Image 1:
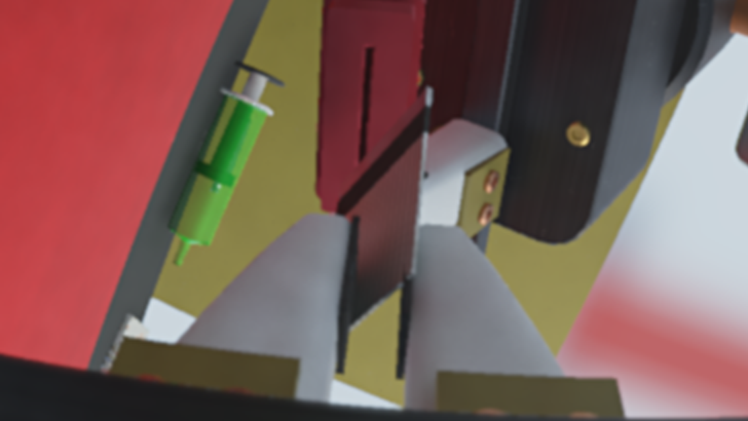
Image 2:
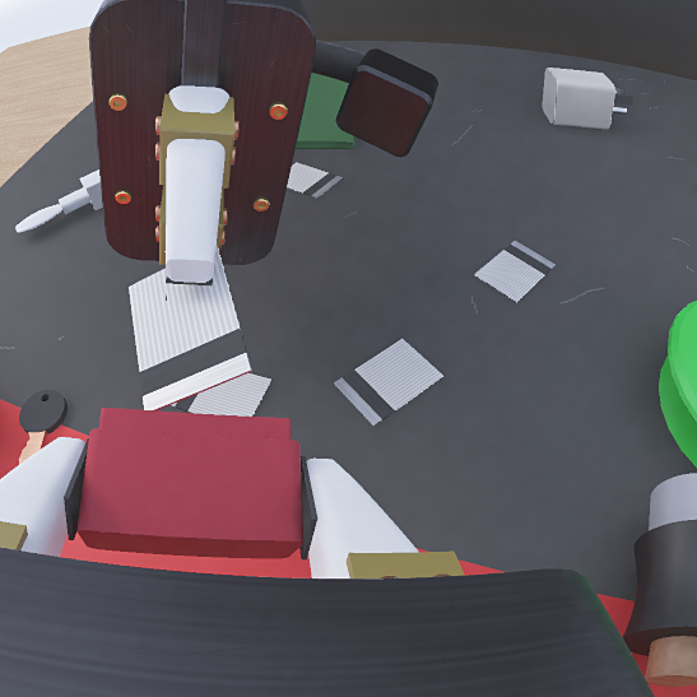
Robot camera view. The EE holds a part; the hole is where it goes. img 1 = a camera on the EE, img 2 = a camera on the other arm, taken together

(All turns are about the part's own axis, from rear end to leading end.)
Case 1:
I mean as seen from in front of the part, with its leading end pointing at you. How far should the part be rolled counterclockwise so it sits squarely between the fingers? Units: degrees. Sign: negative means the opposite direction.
-30
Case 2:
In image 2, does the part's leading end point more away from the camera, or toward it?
Toward
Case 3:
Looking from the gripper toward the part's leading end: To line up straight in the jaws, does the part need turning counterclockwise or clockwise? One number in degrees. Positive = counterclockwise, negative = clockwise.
30
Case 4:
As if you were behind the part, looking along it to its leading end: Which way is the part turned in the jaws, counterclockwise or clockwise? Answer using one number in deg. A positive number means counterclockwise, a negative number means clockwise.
-30
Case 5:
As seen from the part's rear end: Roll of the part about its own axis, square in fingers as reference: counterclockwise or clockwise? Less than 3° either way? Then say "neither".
Clockwise
